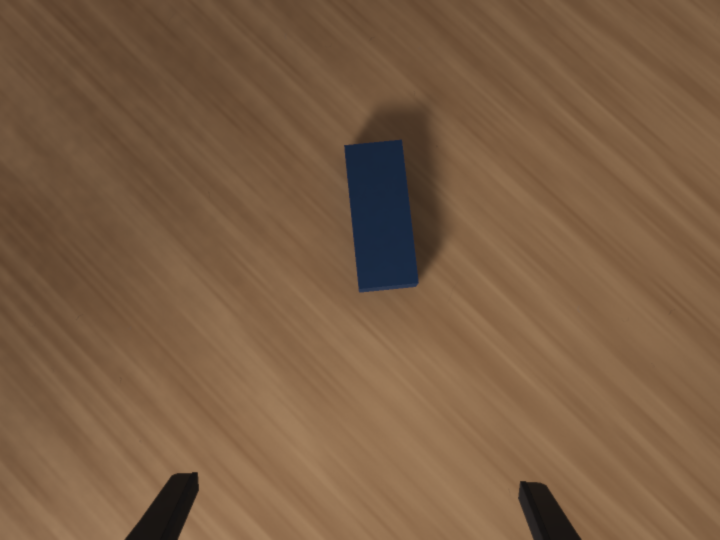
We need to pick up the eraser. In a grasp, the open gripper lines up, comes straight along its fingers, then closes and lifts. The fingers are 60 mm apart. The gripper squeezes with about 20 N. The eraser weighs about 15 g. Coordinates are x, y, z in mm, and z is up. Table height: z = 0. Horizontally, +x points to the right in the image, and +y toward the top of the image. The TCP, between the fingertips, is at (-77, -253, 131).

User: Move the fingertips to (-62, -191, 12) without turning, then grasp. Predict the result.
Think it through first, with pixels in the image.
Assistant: Open fingertips: (322, 258) and (471, 262)
Their height above the table: 12 mm
Way in: clear.
The fingers overlap it by 2 mm from their tips.
Width at the pads: 24 mm
Once gripped, the pads press on it about 10° from head-on.
Weight: about 15 g
Center of mass: (380, 216)
The pads can hold that.
Answer: It's held firmly, and lifts cleanly.

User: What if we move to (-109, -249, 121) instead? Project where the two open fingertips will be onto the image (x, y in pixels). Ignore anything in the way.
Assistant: (56, 450) and (347, 458)
